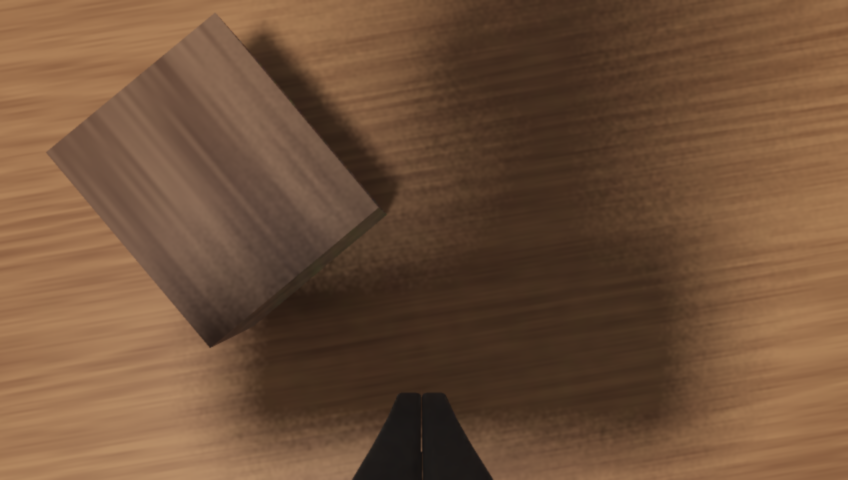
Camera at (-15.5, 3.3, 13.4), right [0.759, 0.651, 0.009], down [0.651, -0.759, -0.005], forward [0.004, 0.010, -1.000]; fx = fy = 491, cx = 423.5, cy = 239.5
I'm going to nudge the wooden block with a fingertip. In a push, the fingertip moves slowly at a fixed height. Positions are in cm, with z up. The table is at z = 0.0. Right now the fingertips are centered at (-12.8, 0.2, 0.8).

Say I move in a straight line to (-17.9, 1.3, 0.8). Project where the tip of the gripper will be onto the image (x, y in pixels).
(296, 239)

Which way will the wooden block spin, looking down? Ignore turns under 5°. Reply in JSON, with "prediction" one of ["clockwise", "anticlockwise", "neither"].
{"prediction": "neither"}

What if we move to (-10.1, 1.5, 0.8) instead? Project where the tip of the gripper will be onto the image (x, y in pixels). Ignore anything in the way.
(533, 433)

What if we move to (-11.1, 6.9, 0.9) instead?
(642, 247)
